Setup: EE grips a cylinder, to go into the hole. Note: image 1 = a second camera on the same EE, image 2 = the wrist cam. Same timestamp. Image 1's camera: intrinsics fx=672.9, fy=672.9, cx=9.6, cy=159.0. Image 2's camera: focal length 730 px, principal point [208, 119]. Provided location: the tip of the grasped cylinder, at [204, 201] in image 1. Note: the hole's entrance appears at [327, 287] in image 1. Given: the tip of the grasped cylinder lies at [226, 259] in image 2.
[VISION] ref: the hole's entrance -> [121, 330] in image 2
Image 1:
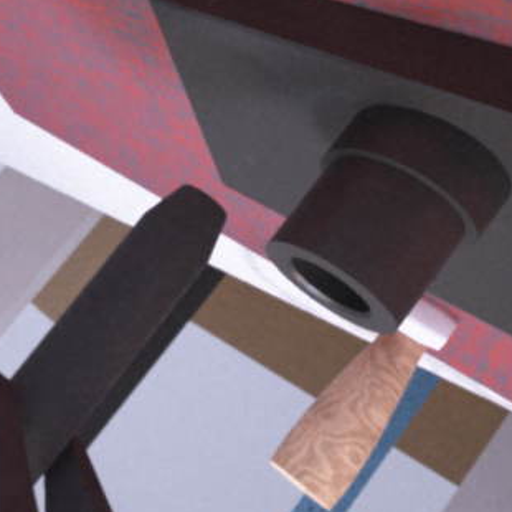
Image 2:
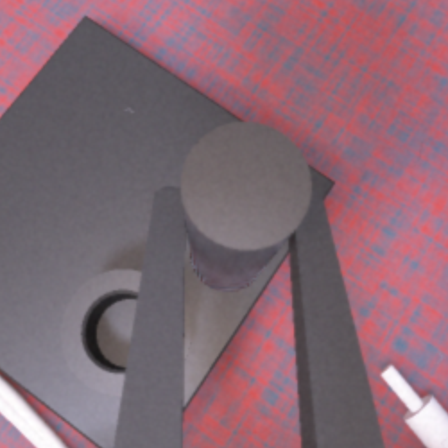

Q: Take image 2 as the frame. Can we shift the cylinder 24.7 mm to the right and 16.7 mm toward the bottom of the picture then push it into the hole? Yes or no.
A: No. That move goes the wrong way. Shift the cylinder 24.7 mm to the left and 16.7 mm toward the bottom of the picture. Then guide it straight in.
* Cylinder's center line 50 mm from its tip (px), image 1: [60, 382]
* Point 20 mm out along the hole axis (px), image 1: [268, 364]
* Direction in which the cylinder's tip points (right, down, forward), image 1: [0.65, -0.75, 0.15]
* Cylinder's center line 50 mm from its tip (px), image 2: [234, 226]
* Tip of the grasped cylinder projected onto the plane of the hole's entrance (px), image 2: [226, 259]
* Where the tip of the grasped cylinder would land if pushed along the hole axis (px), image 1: [204, 200]
